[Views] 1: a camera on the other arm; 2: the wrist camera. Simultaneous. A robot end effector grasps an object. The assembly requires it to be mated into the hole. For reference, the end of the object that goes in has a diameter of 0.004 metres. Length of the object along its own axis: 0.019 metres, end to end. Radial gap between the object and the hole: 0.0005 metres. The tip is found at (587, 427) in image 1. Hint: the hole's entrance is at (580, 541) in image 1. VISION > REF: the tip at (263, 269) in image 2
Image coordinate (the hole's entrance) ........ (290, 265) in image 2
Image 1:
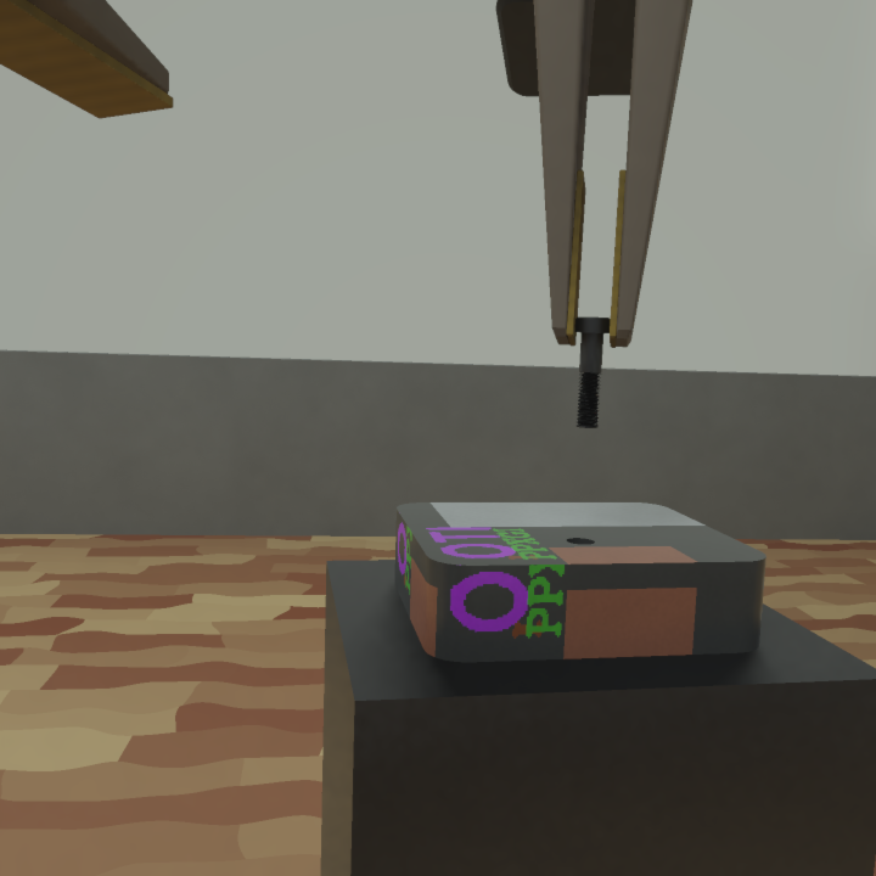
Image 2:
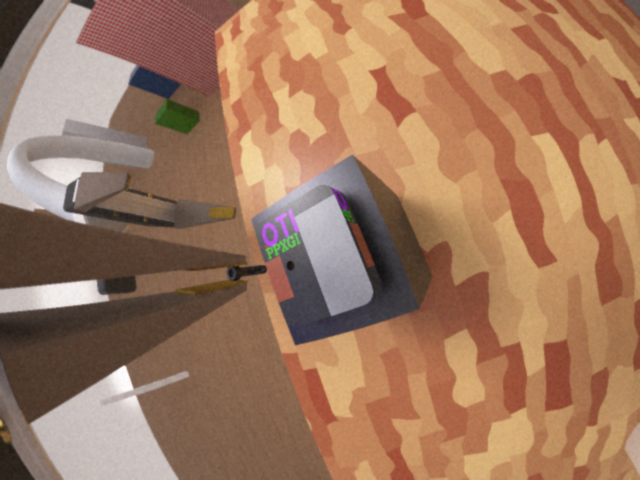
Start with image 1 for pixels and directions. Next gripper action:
It's lined up and straight, so push it straight in.
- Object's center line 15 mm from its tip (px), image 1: (592, 341)
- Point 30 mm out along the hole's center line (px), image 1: (589, 373)
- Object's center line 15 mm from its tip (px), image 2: (238, 272)
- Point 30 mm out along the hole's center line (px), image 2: (248, 270)
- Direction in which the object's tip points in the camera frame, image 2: [0.48, 0.01, 0.88]
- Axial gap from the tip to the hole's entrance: 20.5 mm
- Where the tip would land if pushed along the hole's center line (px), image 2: (290, 265)
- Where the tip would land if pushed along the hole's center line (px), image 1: (580, 541)
